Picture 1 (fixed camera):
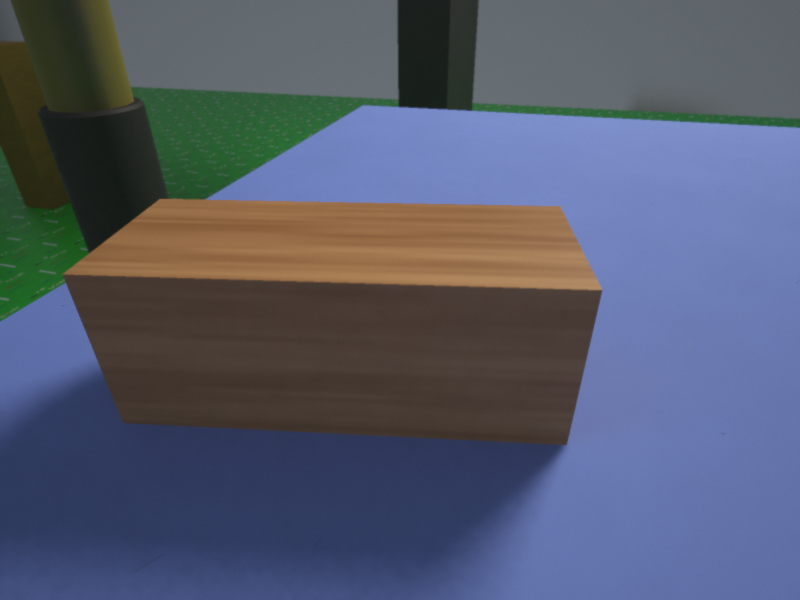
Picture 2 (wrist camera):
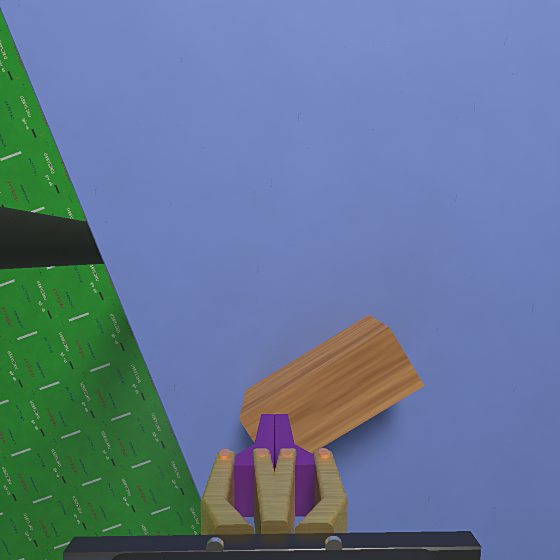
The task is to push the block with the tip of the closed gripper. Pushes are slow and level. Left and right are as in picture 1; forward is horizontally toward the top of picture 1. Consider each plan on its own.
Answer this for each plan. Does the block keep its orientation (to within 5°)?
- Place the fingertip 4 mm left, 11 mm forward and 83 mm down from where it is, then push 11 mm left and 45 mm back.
No.
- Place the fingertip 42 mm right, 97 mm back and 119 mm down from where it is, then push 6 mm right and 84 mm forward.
No.
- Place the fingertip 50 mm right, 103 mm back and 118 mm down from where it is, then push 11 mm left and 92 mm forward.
No.
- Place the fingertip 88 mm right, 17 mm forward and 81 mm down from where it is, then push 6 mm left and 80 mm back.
No.
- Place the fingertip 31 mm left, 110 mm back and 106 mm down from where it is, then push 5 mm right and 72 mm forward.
No.
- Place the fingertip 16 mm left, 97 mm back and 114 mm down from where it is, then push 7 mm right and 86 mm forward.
No.
